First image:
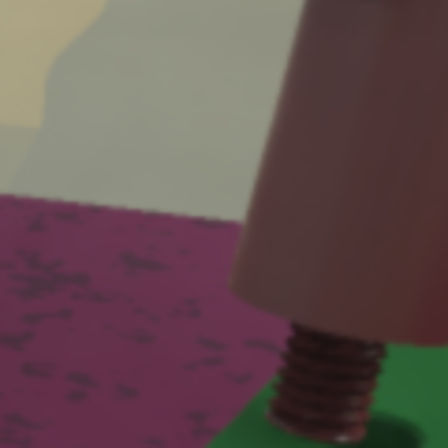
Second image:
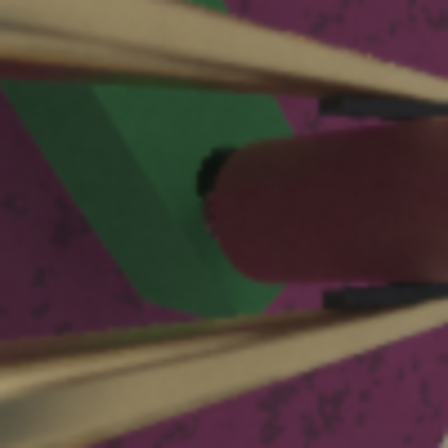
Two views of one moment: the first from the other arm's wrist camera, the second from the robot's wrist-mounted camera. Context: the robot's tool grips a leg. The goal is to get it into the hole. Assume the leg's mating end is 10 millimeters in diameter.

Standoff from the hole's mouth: 1 mm
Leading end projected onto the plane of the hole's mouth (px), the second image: [221, 214]
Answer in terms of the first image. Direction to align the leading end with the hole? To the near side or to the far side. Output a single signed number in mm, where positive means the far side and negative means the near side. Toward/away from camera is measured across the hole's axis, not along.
3
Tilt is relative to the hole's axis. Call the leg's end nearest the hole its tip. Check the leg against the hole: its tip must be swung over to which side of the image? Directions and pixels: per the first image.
Right
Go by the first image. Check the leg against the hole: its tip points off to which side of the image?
Left
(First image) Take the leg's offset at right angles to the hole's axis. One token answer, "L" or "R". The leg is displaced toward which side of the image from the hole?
L
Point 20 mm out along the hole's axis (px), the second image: [302, 192]
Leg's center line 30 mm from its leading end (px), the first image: [398, 128]
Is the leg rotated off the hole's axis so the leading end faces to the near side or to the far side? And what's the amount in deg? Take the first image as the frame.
Near side, 6 degrees
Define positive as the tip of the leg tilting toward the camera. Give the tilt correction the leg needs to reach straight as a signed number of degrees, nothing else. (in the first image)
-6
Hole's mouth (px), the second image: [224, 182]
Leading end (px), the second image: [224, 215]
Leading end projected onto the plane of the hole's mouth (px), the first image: [311, 435]
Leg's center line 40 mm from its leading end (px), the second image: [389, 203]
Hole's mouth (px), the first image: [361, 431]
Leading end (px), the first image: [313, 428]
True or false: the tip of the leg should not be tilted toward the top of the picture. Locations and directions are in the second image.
False
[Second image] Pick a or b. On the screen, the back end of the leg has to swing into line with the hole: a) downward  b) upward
a
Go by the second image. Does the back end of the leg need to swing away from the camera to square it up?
Yes
